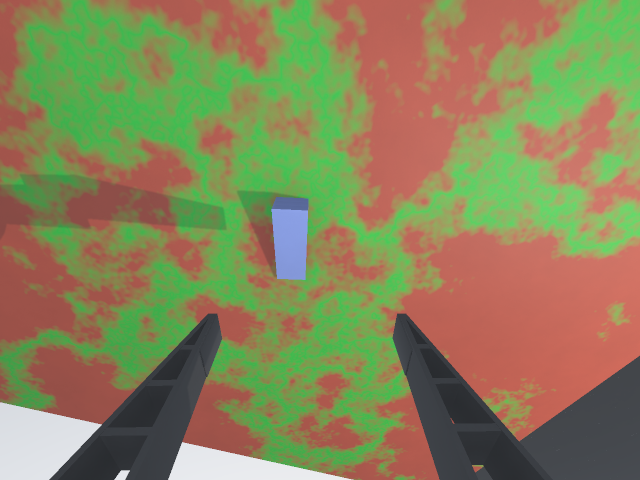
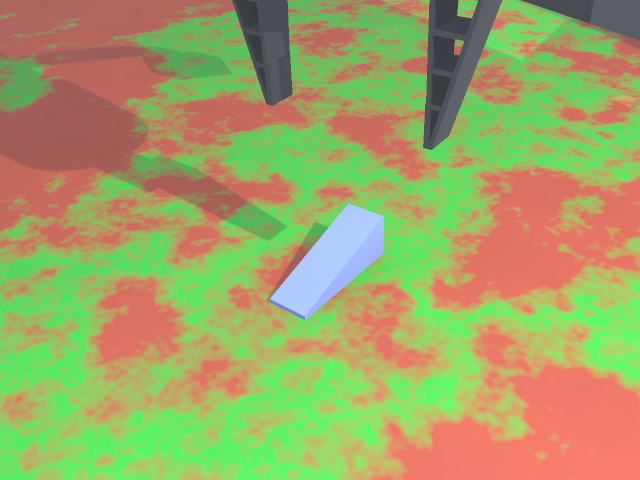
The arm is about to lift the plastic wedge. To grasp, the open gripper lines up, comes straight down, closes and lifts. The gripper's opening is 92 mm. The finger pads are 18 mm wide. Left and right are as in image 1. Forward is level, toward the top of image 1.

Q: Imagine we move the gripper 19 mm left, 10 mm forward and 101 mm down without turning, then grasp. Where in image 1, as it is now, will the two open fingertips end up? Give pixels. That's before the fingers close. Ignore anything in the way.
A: (232, 229) and (341, 230)

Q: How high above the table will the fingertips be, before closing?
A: 6 mm

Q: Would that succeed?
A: Yes

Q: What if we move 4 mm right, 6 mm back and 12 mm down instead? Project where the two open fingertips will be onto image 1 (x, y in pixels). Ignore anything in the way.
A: (235, 318) and (395, 318)

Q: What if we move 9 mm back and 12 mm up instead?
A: (215, 358) and (398, 357)
